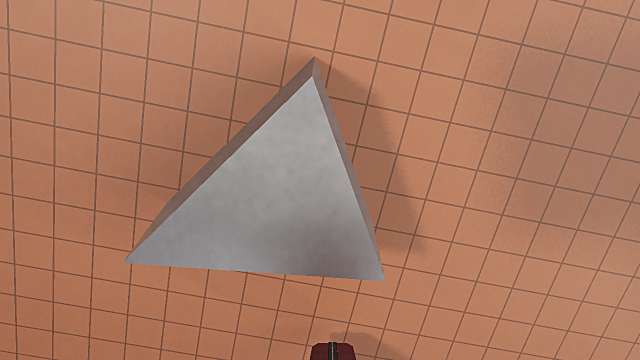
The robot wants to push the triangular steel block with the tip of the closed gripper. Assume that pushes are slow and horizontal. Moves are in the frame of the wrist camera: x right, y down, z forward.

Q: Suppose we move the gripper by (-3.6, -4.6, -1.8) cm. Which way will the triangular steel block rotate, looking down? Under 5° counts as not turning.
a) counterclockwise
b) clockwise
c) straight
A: b

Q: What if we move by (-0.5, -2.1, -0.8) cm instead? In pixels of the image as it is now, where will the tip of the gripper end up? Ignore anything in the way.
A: (315, 277)
